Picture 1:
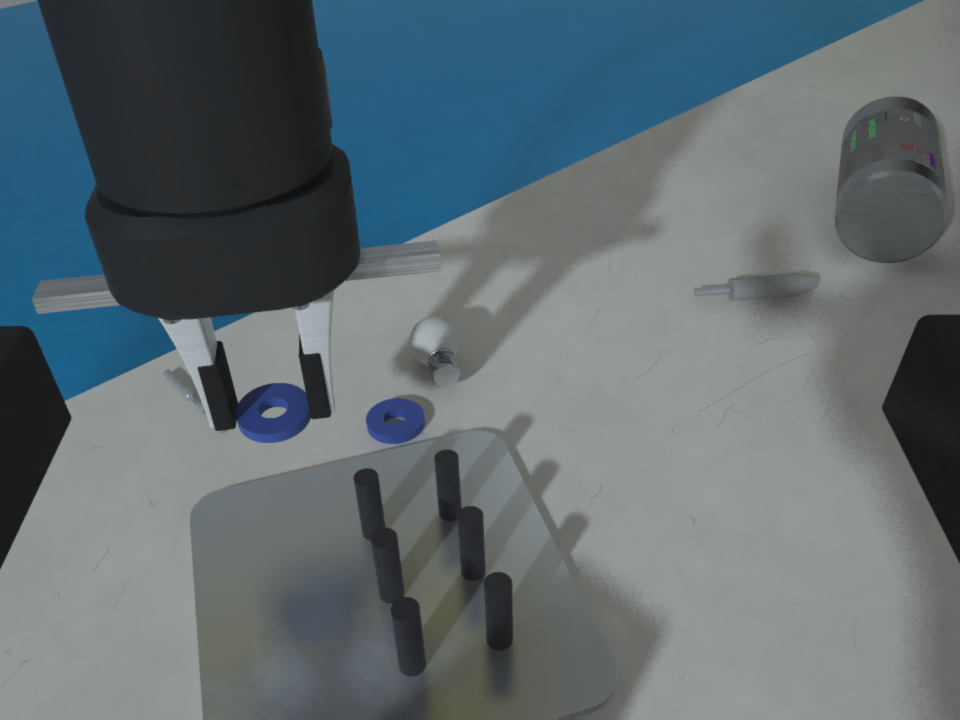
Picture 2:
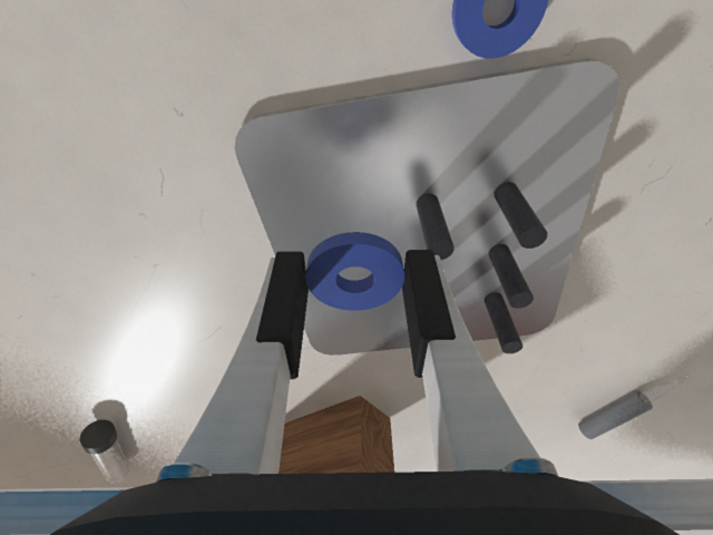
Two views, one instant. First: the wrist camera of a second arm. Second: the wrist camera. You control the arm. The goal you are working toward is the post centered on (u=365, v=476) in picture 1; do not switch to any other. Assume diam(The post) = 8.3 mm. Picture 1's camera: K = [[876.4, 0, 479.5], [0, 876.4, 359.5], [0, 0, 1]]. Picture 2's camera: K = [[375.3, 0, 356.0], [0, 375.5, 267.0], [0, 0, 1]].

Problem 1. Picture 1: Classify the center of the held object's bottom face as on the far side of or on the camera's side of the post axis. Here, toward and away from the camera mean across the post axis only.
Far side

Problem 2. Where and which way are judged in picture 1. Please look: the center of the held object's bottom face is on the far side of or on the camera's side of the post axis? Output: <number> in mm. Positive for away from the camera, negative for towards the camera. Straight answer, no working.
15
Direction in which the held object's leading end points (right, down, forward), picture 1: [0.01, 0.75, 0.66]
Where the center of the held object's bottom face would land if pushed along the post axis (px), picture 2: x=354, y=220
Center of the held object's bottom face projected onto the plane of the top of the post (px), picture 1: x=285, y=463

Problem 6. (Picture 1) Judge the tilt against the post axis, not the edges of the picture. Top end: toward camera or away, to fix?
away
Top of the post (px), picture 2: x=440, y=250
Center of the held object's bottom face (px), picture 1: x=275, y=417

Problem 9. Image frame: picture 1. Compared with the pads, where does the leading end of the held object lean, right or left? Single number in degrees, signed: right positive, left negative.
-1
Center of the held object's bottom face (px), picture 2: x=354, y=267
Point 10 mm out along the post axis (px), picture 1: x=362, y=455
